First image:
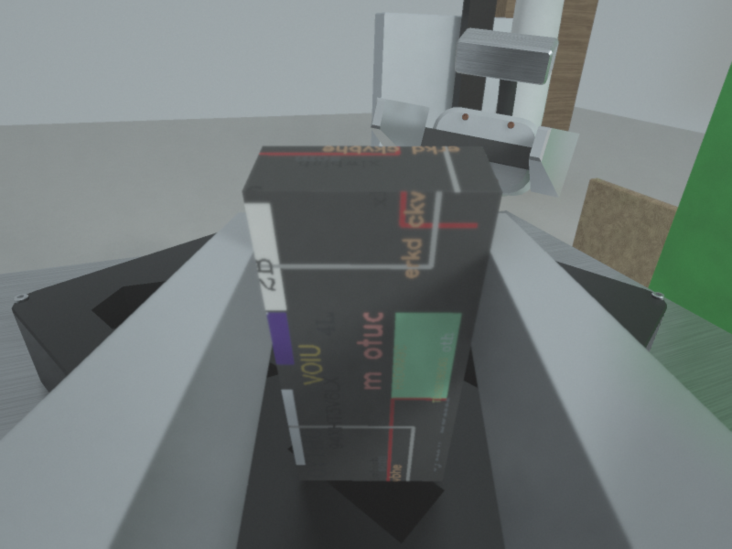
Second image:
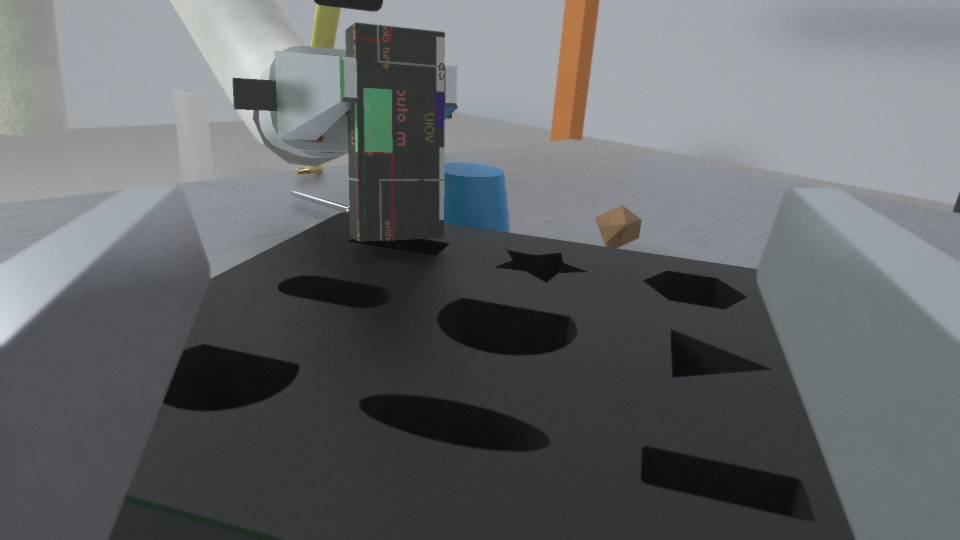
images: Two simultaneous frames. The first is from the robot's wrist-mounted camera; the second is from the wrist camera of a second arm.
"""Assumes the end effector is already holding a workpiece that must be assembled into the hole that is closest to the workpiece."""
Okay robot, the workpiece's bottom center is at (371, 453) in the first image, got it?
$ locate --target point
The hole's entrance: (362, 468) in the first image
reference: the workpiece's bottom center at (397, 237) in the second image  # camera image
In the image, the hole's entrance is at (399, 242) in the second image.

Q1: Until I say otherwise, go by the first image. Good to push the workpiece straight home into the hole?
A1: No. Tilt the workpiece's rear end 11° away from the camera, pivoting on its bottom. Twist it 40° clockwise, as seen from its rear end. Shift the workpiece 2.1 mm left and 2.8 mm towards the camera. Then guide it straight in.
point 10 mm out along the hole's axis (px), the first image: (363, 444)
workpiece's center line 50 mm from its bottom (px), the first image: (371, 331)
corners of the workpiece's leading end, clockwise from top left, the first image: (306, 427), (436, 428), (442, 481), (299, 480)
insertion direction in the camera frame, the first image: [-0.03, 0.88, 0.47]
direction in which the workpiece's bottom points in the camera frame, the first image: [0.00, 0.77, 0.63]
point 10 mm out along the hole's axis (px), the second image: (400, 221)
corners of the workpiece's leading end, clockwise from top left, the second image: (350, 237), (431, 234), (444, 238), (359, 241)
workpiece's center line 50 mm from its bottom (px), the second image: (396, 123)
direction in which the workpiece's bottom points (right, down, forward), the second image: [-0.01, 0.98, 0.17]
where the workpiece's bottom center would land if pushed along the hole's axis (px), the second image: (397, 244)
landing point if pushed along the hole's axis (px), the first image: (370, 461)

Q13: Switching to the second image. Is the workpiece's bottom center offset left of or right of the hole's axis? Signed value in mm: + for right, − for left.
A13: -1.2
